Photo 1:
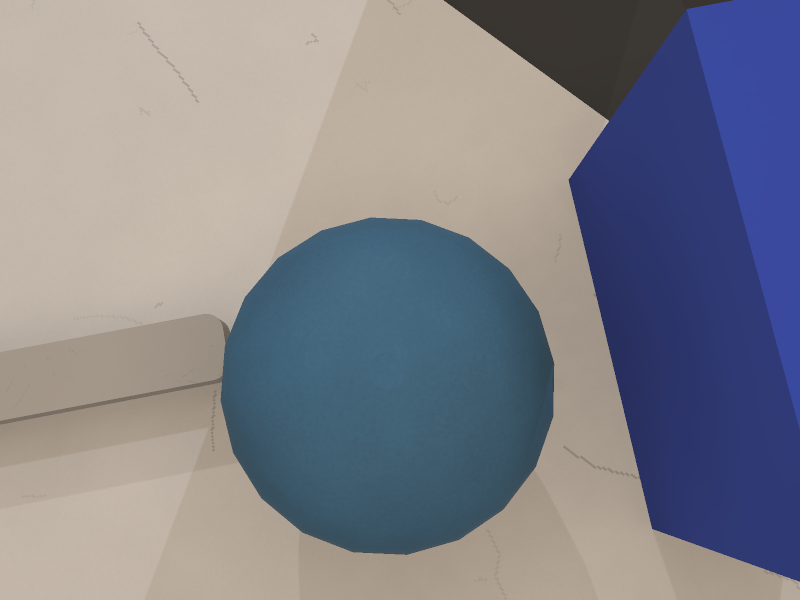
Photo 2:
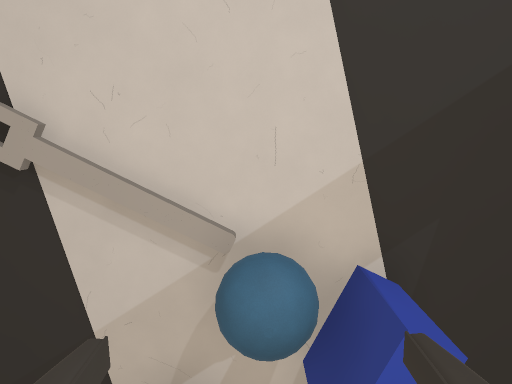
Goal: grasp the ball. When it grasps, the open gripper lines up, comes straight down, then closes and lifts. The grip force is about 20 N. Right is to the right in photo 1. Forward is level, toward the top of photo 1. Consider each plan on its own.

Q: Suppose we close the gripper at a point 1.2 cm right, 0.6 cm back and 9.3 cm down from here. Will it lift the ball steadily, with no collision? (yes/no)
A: no

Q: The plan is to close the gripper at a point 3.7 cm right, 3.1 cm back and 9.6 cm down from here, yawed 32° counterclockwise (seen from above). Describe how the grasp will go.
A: It slips out of the fingers as they lift.

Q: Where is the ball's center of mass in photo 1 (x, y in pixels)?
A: (388, 383)

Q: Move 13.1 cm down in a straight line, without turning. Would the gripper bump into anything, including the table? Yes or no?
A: No

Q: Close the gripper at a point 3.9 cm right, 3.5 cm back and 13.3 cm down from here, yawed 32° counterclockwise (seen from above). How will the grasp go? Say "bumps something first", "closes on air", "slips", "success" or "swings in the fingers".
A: success
